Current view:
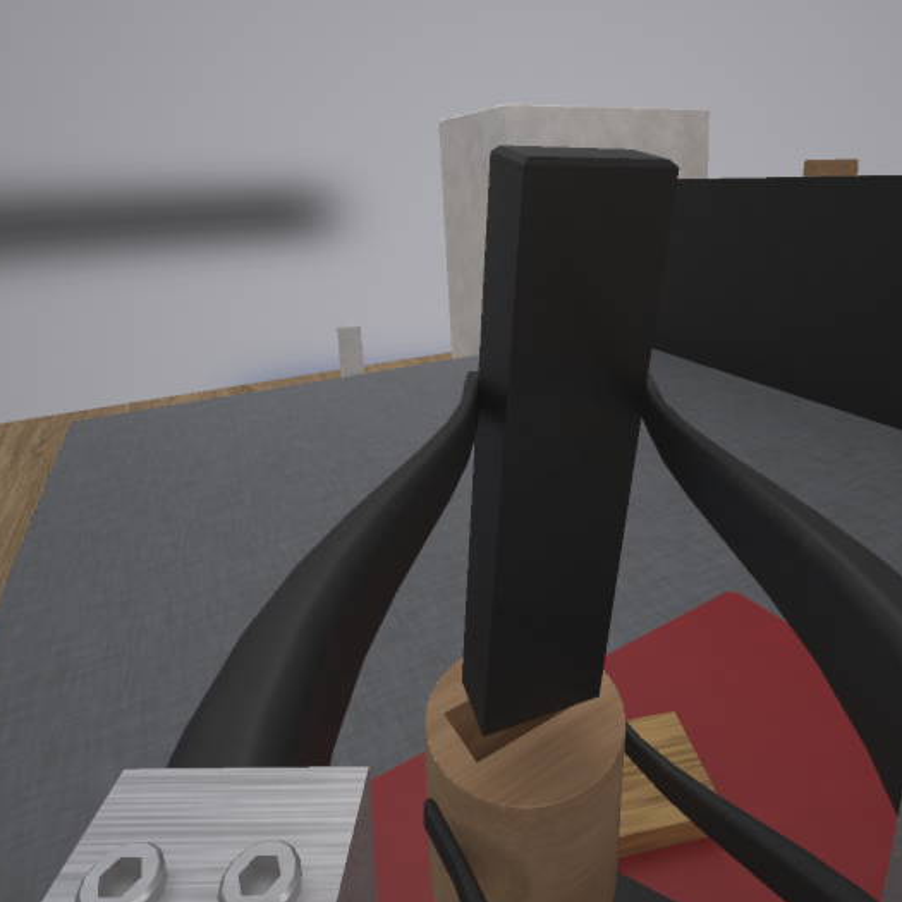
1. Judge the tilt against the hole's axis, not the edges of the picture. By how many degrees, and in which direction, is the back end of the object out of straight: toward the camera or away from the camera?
5.3°, toward the camera

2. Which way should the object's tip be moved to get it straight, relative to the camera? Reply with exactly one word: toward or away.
toward

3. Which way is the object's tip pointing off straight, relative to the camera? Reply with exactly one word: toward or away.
away

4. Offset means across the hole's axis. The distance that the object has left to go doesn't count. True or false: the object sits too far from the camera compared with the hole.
False

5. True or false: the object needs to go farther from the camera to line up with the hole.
True

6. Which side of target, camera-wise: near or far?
Near.

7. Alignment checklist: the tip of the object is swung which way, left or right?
left

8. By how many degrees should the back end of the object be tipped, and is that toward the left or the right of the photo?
3.7°, toward the left.

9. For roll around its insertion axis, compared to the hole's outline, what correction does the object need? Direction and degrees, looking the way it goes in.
Counterclockwise 11.2°

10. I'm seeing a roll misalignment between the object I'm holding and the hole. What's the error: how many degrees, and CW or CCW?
11.2° CW

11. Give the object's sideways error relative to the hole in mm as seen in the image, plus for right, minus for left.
+4.5 mm

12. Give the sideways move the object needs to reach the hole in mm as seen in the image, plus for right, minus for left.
-4.5 mm

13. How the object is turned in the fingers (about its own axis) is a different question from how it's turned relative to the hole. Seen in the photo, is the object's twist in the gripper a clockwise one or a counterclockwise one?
It's a counterclockwise twist.

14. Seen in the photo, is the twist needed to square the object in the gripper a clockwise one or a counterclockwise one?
It's a clockwise twist.

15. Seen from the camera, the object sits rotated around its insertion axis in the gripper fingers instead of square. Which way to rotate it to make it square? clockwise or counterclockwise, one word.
clockwise
